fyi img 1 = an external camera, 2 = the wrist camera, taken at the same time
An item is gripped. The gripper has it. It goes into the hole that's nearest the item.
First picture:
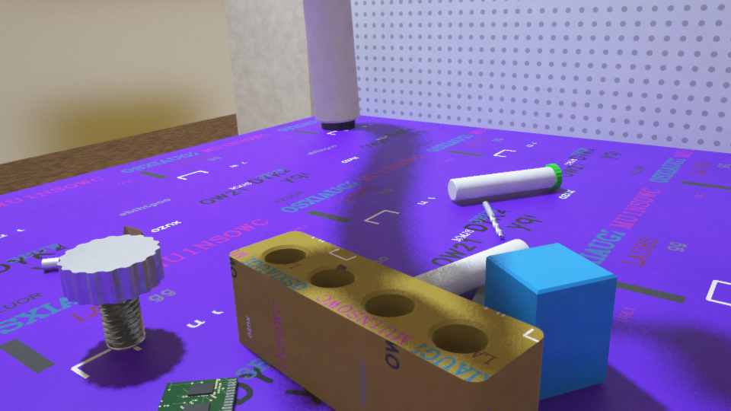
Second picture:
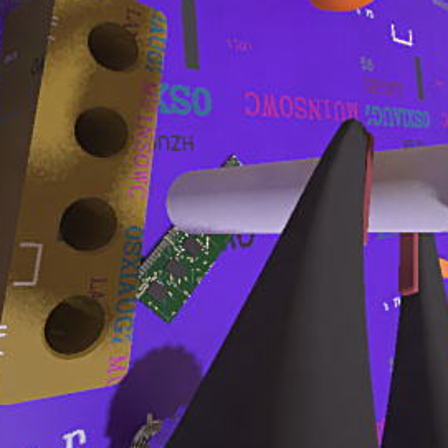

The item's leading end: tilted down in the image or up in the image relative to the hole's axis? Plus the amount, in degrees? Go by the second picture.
up, 2°

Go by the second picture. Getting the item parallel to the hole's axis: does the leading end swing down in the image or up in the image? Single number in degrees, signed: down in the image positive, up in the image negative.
2

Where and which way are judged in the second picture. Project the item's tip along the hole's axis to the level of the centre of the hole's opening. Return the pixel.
(79, 214)

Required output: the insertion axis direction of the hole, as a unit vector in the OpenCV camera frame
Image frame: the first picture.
[0.03, 0.95, 0.32]

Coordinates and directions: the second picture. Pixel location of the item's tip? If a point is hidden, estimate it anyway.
(193, 202)

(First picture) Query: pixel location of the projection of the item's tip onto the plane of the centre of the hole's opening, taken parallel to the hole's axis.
(345, 274)

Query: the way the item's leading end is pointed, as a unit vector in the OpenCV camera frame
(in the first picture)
[0.08, 0.94, 0.33]

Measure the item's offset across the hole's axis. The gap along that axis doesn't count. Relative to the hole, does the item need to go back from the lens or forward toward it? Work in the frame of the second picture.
Back from the lens, 4.2 mm.

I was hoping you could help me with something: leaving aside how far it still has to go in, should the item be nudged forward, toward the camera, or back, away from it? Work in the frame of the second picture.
back

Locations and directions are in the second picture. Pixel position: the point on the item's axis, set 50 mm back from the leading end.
(319, 194)

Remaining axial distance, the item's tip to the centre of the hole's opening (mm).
71.3 mm

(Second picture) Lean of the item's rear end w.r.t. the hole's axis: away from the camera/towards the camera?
away

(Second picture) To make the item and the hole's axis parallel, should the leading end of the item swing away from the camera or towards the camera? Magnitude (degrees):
away, 2°

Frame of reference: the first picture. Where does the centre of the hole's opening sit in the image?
(332, 276)

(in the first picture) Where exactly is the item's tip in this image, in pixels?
(337, 118)

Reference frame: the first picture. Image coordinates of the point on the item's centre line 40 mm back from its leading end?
(328, 18)

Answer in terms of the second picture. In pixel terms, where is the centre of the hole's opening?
(91, 224)

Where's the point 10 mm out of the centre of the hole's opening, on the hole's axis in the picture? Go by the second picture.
(104, 222)
